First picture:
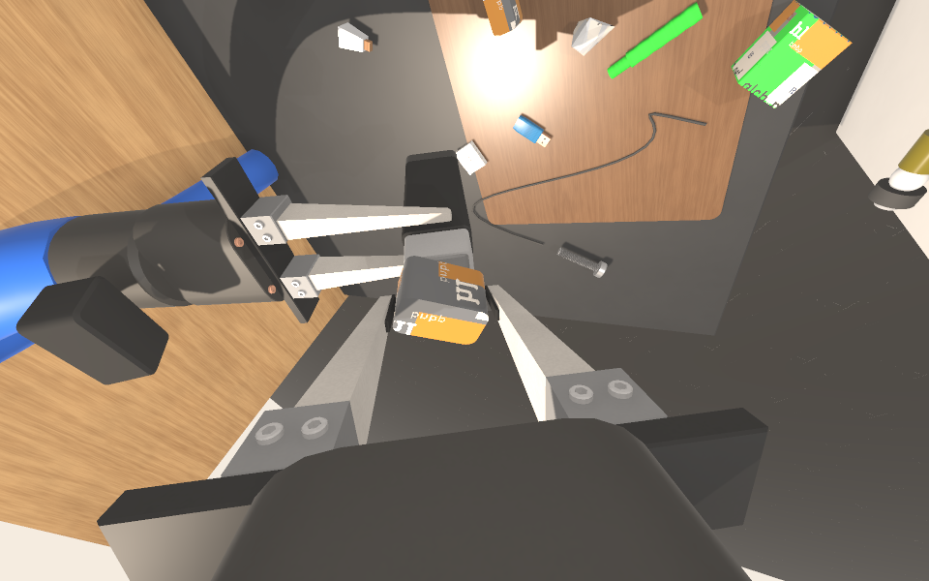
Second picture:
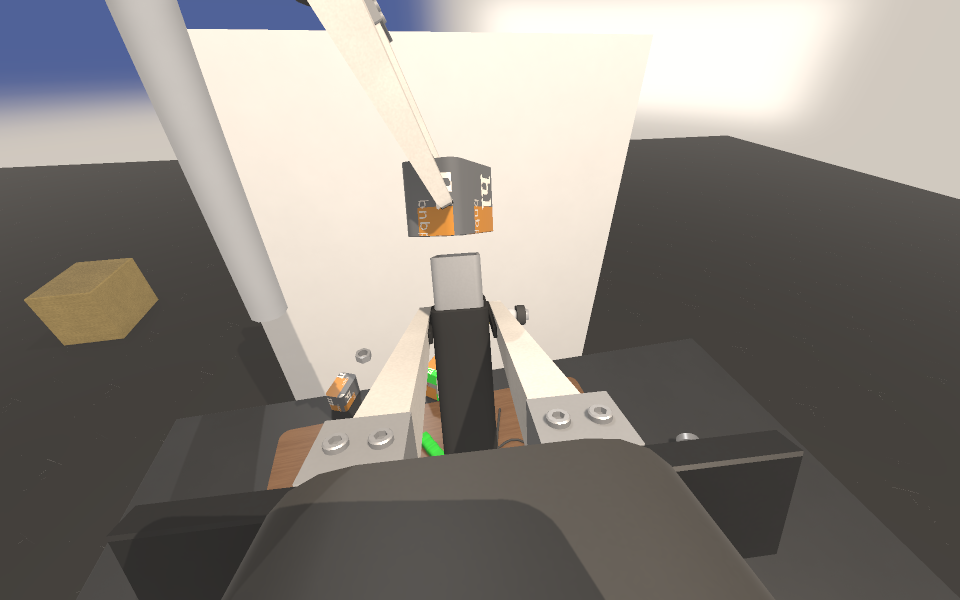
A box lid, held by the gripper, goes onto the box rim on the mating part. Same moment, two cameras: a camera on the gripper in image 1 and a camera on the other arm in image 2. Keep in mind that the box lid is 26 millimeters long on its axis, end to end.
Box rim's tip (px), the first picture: x=440, y=269
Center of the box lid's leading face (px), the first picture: x=440, y=280
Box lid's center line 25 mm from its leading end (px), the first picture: x=440, y=320
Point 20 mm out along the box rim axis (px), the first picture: x=442, y=298
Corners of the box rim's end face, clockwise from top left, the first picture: x=402, y=259, x=472, y=250, x=475, y=279, x=409, y=287
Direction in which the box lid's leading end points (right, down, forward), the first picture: [-0.05, -0.70, 0.71]
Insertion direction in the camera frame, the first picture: [-0.10, -0.68, 0.73]
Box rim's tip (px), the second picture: x=456, y=254
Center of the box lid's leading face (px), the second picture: x=453, y=234
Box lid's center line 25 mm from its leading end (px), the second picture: x=449, y=169
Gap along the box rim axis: 8.4 mm
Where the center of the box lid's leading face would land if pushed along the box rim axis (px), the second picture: x=455, y=254
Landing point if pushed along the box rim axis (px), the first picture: x=440, y=269

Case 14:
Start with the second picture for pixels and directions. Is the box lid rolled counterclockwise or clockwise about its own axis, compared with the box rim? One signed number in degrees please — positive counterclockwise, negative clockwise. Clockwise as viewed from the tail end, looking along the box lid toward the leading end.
-25

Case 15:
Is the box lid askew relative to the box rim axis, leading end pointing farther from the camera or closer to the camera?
Farther

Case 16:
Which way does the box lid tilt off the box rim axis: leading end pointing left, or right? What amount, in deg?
Left, 1°

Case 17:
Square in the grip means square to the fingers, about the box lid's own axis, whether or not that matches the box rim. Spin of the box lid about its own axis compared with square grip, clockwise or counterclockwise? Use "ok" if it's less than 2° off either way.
Clockwise

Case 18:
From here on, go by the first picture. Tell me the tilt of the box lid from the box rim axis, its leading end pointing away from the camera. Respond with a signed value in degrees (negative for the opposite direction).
-2

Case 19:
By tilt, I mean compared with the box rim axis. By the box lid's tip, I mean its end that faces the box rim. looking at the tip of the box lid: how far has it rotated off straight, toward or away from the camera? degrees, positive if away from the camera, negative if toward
-2°
